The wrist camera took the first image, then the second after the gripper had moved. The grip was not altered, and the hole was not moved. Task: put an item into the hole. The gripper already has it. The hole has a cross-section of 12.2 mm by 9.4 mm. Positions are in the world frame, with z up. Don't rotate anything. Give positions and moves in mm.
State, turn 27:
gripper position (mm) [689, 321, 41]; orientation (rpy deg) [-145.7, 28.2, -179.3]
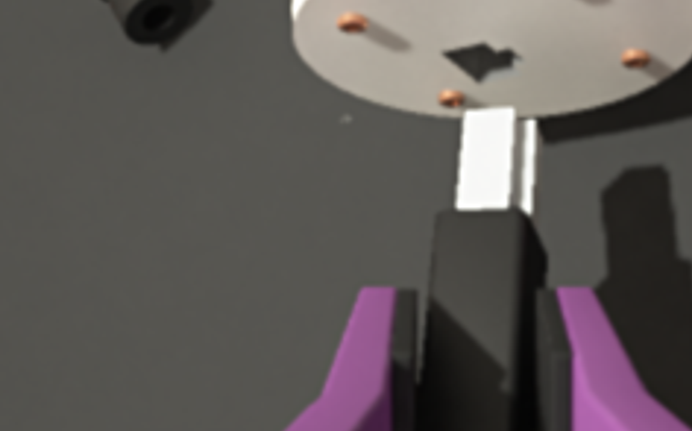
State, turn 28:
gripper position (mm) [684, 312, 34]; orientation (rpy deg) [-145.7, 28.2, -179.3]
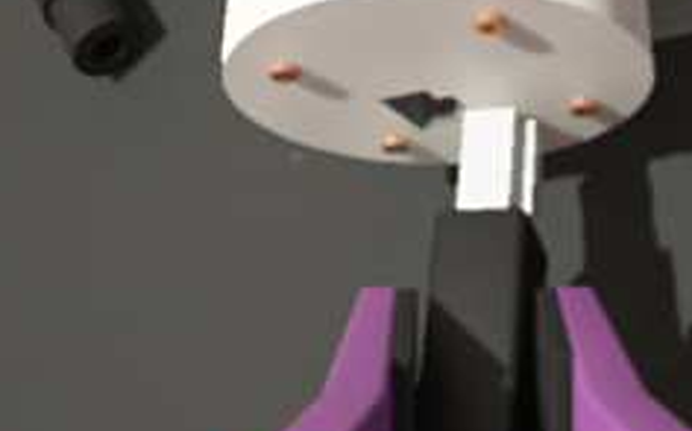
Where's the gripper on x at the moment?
684
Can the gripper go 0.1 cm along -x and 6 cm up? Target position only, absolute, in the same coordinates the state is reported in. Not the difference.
[683, 312, 94]
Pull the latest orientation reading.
[-145.7, 28.2, -179.3]
